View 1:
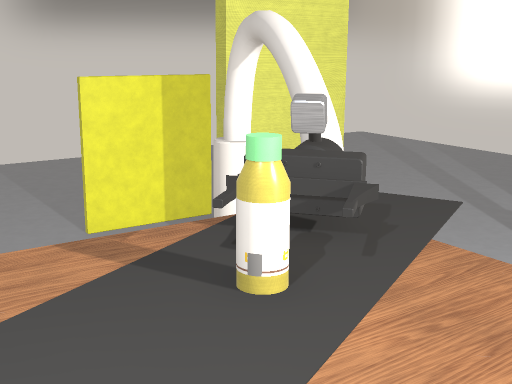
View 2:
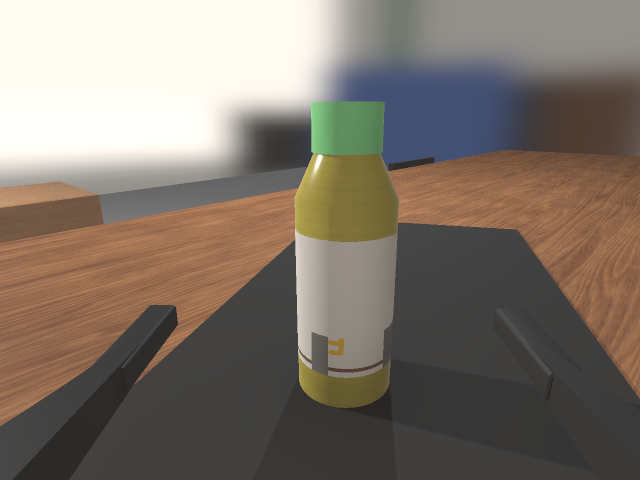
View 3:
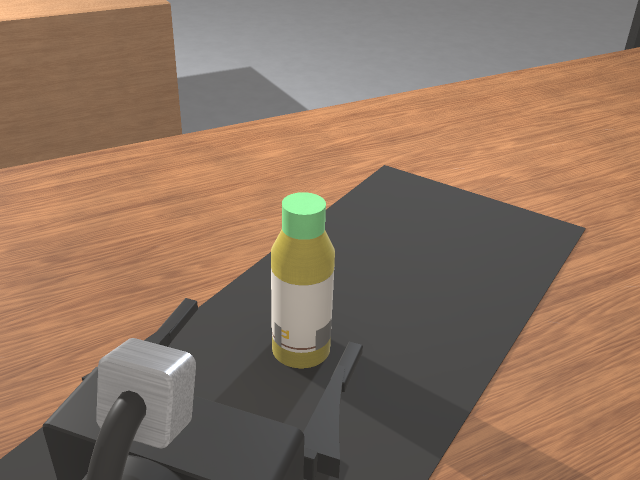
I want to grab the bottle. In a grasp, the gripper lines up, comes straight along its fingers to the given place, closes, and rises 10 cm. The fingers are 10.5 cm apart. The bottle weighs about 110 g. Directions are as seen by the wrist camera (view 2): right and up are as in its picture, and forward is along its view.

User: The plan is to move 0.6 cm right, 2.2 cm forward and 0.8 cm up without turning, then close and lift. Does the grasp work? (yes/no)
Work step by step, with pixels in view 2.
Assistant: Open fingertips: (212, 284) and (484, 286)
Their height above the table: 5.5 cm
Way in: clear.
The fingers overlap it by 0.2 cm from their tips.
They meet a corner or a slope.
That's too steep for friction to hold.
Answer: no

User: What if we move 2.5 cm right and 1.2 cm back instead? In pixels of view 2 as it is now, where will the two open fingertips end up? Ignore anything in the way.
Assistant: (246, 322) and (594, 326)

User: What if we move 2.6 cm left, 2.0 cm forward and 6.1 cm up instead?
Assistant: (127, 148) and (400, 146)

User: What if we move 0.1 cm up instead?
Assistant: (177, 313) and (493, 316)
